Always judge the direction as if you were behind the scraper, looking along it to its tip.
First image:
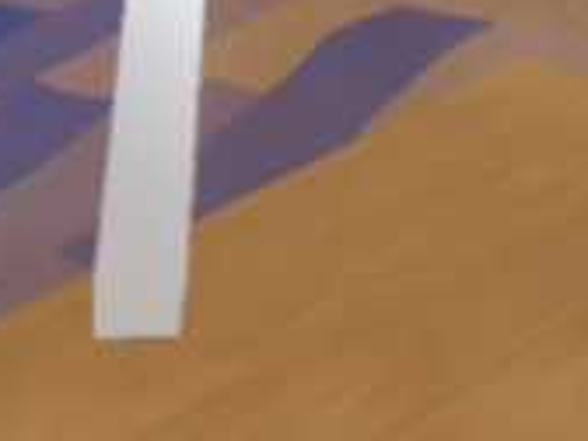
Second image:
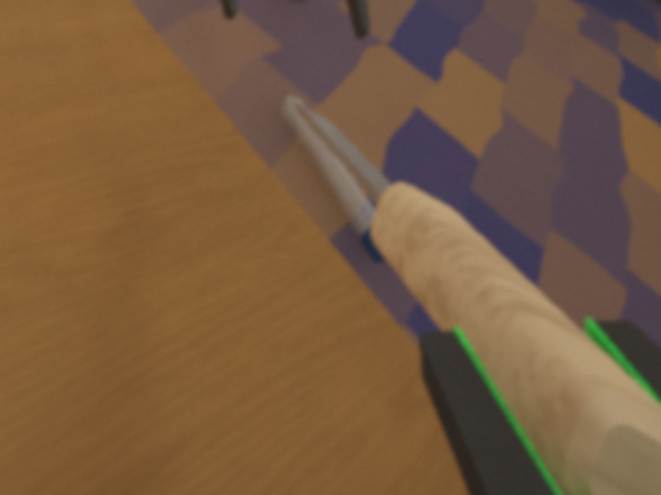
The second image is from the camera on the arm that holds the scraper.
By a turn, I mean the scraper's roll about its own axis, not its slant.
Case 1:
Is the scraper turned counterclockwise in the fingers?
No

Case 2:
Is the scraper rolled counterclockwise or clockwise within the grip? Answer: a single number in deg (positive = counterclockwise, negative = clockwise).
-31
